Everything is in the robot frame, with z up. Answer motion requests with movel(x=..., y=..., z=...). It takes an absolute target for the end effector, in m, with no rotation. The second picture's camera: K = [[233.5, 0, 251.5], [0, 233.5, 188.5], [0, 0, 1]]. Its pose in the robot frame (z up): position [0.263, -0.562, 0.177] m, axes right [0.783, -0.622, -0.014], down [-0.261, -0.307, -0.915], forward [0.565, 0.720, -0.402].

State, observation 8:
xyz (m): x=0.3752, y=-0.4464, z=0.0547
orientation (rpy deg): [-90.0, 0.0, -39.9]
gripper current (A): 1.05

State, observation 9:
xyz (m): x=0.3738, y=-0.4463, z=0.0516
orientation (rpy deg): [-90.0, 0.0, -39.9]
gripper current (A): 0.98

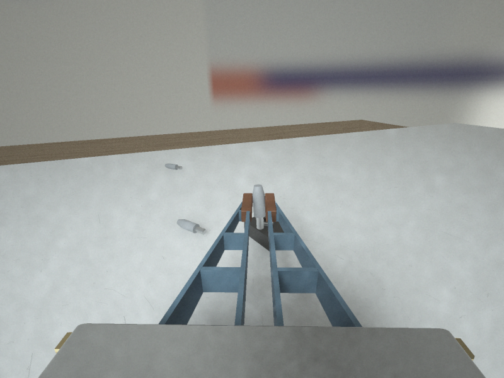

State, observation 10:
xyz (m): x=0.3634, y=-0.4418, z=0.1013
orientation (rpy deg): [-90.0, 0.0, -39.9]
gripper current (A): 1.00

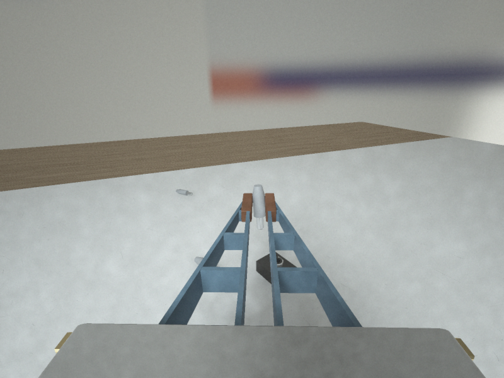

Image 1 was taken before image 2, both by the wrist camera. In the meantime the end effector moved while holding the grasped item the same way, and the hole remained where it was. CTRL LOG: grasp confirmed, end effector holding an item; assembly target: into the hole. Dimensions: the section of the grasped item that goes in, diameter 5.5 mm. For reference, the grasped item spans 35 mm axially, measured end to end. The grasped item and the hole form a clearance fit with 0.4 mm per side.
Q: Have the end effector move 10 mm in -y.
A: movel(x=0.3634, y=-0.4518, z=0.1013)
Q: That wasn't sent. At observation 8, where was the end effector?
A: x=0.3752, y=-0.4464, z=0.0547
